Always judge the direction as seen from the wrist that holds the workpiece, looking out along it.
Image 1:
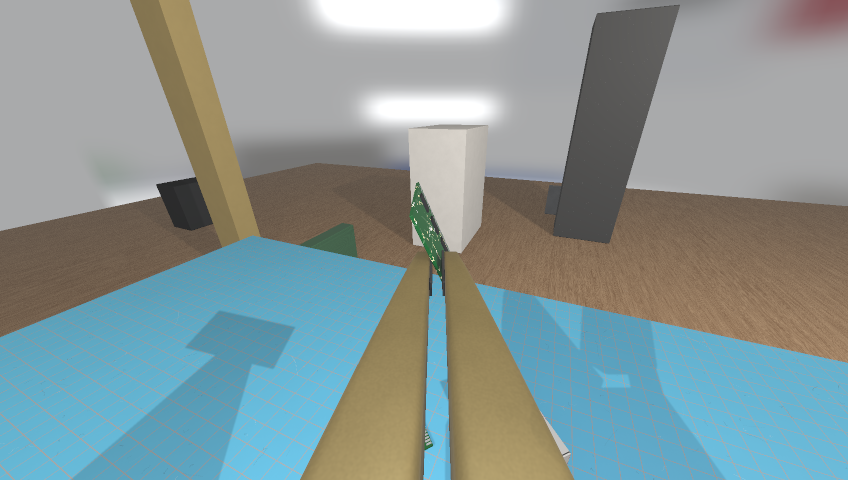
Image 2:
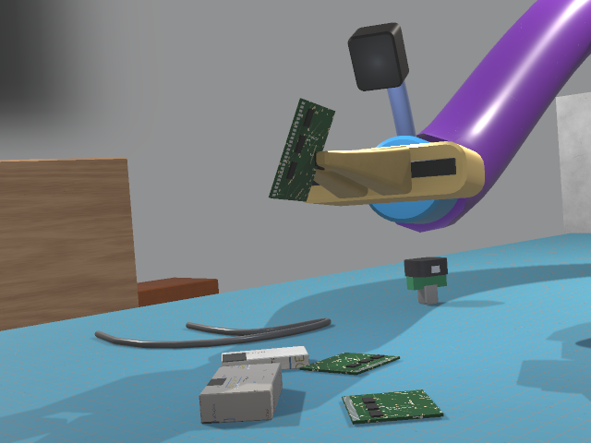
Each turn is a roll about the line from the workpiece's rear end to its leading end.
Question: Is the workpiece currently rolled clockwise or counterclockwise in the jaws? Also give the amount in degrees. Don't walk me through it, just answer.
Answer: counterclockwise, 22°

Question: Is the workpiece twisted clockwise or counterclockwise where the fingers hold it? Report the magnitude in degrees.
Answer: counterclockwise, 22°
